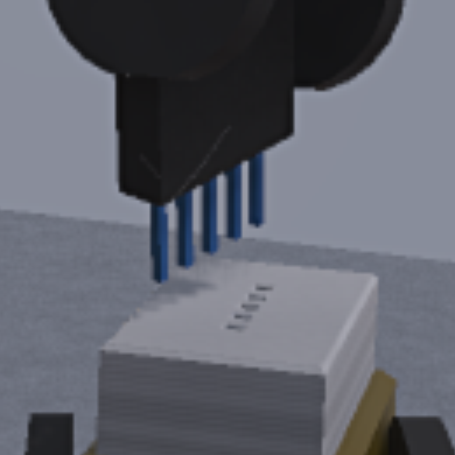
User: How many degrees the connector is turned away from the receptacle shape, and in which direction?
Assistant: 27° clockwise
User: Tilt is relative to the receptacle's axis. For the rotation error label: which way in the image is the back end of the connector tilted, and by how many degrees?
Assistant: Left, 3°
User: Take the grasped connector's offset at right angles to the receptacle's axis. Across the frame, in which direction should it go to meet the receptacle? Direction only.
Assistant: right
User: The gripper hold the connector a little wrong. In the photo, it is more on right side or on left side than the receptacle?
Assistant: Left side
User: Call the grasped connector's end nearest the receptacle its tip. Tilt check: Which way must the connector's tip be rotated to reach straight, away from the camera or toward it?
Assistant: The tip must be rotated 13° toward the camera.
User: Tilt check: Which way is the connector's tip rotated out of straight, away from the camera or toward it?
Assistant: The tip is rotated 13° away from the camera.
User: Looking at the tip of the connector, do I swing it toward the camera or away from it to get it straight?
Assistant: Toward
